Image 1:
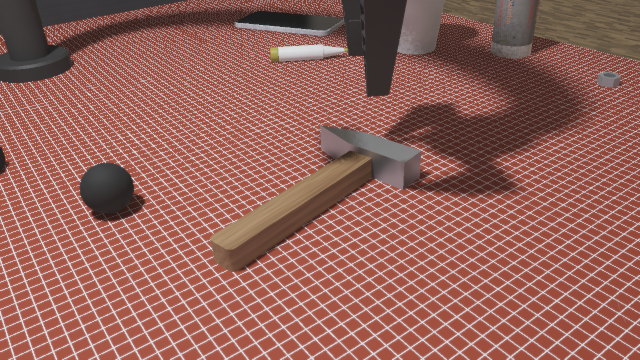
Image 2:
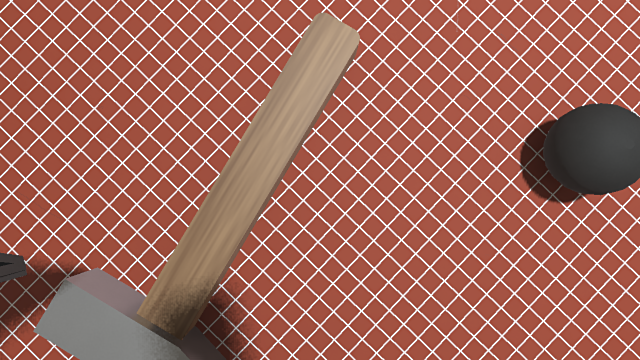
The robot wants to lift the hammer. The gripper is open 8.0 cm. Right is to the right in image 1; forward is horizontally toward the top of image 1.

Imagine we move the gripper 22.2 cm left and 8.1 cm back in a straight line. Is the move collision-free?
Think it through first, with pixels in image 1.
Path of the gripper's tip: (366, 73) to (23, 131)
Height above the table: 8.5 cm to 8.5 cm
Nothing is in the way.
Answer: Yes
